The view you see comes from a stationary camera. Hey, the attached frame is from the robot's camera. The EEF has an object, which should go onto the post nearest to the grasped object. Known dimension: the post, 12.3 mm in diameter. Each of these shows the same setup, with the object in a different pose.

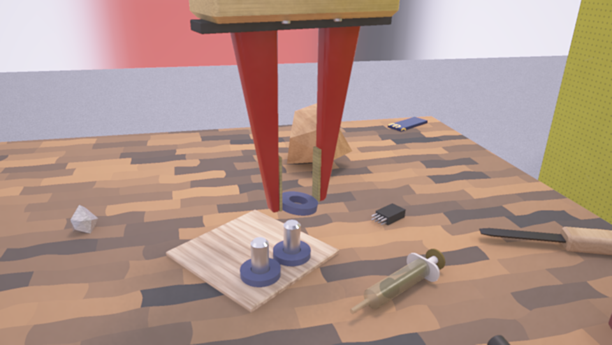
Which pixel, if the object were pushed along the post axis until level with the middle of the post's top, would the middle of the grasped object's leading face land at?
(297, 222)

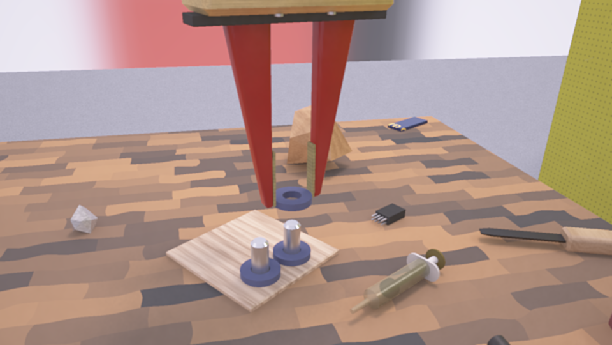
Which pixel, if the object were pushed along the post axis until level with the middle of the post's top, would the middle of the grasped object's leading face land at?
(291, 222)
